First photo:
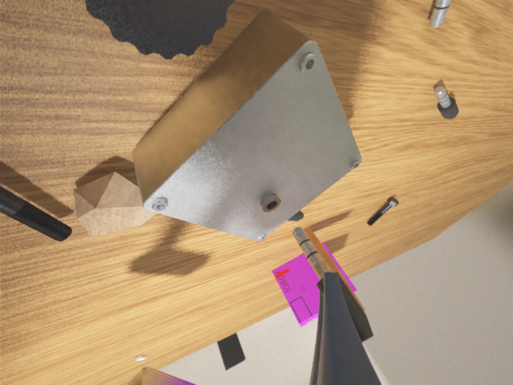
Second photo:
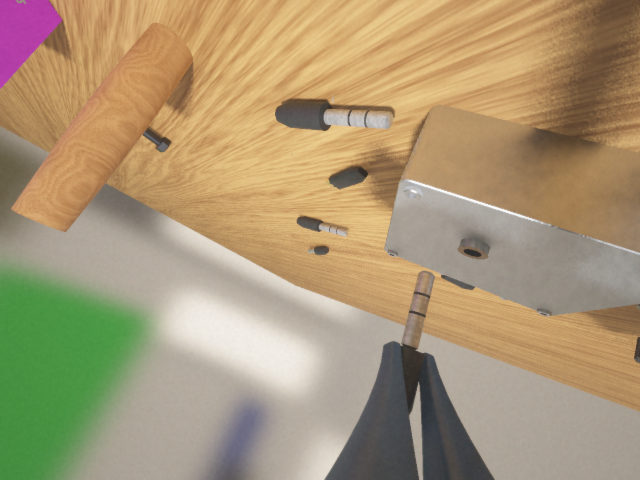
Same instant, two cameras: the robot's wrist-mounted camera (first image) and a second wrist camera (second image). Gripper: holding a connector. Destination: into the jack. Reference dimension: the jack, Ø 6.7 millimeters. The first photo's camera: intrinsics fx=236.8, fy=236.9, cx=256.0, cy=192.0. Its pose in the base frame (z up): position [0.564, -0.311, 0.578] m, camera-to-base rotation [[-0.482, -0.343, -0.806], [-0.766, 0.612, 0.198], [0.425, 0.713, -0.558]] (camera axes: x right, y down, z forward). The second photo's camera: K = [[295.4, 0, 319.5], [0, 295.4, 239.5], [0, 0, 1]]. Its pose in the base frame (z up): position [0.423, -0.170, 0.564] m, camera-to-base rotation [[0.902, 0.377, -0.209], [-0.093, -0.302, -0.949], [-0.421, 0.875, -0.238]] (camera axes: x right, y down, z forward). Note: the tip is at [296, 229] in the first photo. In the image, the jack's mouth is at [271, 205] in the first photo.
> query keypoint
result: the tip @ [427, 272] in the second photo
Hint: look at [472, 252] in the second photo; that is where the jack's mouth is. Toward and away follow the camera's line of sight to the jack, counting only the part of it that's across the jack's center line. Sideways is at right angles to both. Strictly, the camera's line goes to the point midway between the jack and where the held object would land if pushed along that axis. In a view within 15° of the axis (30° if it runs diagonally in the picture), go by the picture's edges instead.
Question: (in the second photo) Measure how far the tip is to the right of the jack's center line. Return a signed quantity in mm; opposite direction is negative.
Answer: -13.1

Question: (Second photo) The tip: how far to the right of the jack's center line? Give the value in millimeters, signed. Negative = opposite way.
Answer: -13.1

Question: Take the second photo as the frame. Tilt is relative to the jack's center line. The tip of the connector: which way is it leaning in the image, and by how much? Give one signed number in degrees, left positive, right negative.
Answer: 6.0°
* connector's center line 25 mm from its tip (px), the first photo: [321, 270]
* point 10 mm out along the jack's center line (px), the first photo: [280, 219]
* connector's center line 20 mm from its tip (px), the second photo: [415, 322]
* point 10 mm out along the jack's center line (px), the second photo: [464, 275]
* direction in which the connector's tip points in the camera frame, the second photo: [0.32, -0.91, 0.26]
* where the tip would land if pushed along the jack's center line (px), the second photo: [438, 241]
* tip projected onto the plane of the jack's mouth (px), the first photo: [283, 210]

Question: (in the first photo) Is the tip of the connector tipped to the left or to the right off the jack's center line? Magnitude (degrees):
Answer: 1.1 degrees right

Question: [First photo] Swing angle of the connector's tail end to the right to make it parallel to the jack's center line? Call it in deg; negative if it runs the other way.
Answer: 1.1
